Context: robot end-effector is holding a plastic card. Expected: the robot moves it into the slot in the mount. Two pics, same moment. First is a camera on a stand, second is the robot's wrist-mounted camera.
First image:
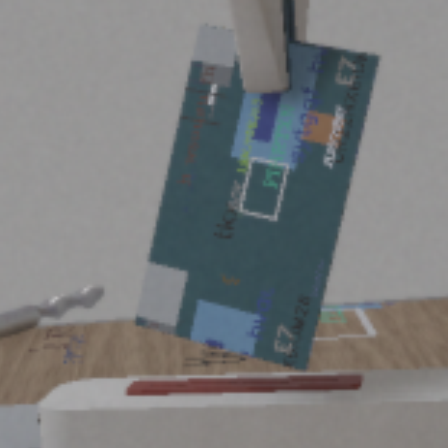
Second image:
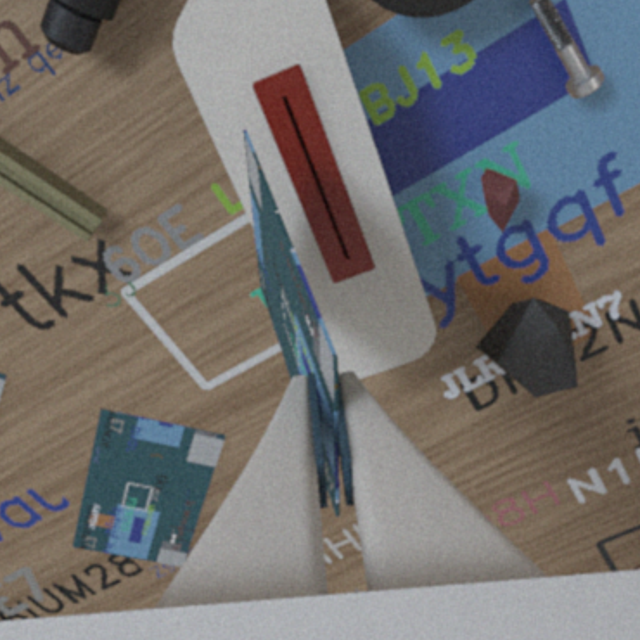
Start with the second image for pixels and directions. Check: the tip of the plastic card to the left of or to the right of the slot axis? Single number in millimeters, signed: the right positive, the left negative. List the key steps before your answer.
Tip at (253, 214), slot at (318, 183)
Gap along the axis ≈ 14.2 mm
Pushed straight in, it lands at (254, 196)
Its miss has a component of 64.7 px to the left
Scale that way ≈ 3.33 px/mm
Offset = 64.7 / 3.33 = 19.4 mm
Answer: -19.4
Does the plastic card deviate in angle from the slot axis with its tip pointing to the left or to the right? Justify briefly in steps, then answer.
Tip at (253, 214)
50 mm back along its center line: (295, 331)
If it were straight, that would be at (252, 299)
The difference has a component of 40.3 px to the right
At about 4.23 px/mm, that's 40.3 / 4.23 = 9.5 mm
Its tail end leans asin(9.5 / 50) = 11° that way, so its tip points to the left
Answer: Left
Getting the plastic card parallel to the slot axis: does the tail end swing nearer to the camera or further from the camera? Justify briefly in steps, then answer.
If it were straight, the plastic card would be seen about 23° from end-on
It's seen about 36° from end-on
Its tail end leans 36 - 23 = 13° further from the camera, so its tip points nearer to the camera
Answer: Nearer
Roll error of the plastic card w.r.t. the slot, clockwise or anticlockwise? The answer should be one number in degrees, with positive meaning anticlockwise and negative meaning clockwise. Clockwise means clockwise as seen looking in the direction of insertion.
-17
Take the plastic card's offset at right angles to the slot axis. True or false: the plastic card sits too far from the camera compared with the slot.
True
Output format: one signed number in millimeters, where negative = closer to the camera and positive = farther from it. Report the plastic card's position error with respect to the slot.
2.6
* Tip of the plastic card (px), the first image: (217, 347)
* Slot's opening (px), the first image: (243, 382)
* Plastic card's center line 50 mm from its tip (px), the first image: (258, 170)
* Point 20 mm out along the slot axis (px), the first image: (239, 314)
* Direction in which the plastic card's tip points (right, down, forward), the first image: [-0.20, 0.97, 0.16]
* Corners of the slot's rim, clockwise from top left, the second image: (283, 101), (287, 99), (348, 256), (344, 257)
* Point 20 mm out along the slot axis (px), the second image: (322, 209)
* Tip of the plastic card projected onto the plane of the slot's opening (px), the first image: (221, 397)
